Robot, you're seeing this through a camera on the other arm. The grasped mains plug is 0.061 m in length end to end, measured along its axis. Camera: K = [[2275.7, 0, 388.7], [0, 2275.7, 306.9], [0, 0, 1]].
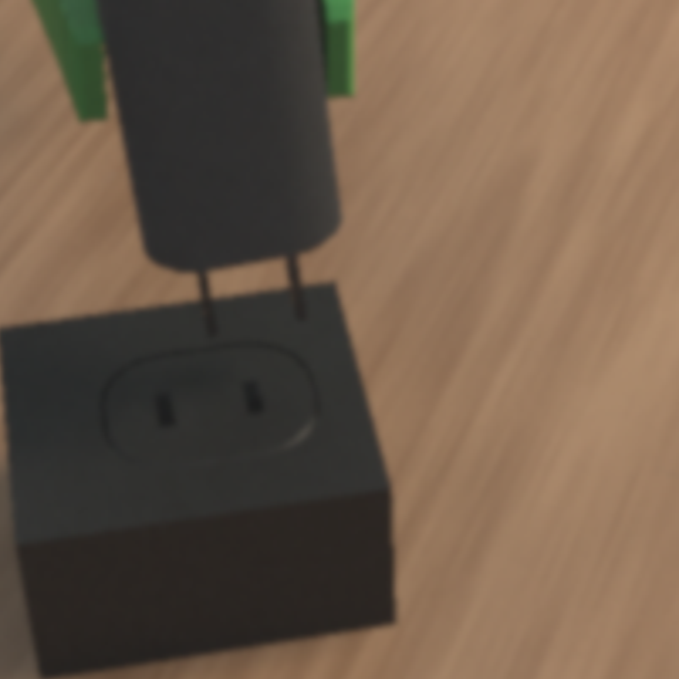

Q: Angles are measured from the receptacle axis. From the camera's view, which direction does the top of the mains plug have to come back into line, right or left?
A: Right
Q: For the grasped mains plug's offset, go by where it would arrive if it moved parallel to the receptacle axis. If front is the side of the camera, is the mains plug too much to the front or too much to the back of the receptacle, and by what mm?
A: Too much to the back, 7 mm.
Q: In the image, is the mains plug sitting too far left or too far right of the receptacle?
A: Right
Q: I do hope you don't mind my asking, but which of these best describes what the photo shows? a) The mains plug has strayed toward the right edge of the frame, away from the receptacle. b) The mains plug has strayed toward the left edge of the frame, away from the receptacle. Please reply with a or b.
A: a
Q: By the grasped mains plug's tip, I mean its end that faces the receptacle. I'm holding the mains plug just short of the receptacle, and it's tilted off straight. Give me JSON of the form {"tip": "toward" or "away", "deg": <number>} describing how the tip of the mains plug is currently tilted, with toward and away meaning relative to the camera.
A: {"tip": "toward", "deg": 3.9}
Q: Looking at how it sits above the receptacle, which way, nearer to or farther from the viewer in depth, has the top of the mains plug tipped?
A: Away from the viewer
